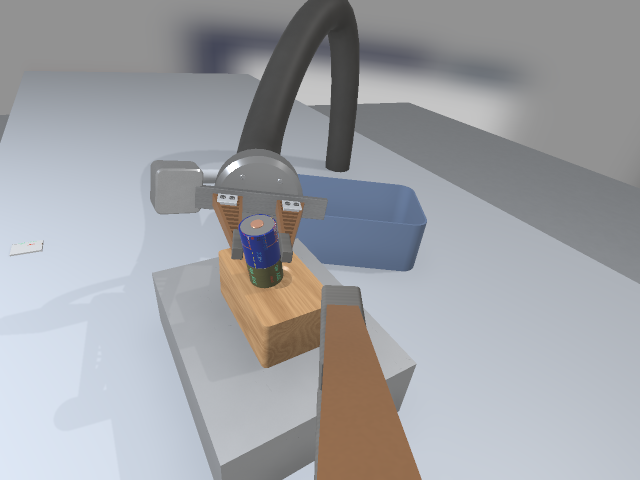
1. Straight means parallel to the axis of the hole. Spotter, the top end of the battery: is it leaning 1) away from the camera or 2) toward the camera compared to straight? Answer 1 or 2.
2

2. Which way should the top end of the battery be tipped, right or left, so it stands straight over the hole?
It should be tipped right.

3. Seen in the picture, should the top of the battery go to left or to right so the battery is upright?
right

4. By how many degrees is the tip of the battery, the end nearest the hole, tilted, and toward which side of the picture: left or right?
9° to the right

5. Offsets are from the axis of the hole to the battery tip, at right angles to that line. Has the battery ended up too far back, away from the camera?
No

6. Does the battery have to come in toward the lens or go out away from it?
out

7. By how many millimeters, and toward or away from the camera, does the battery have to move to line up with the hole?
4.8 mm away from the camera.

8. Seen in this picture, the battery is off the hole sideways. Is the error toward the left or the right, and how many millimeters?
Toward the left, 6.7 mm

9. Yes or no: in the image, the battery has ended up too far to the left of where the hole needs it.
Yes

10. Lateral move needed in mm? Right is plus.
6.7 mm
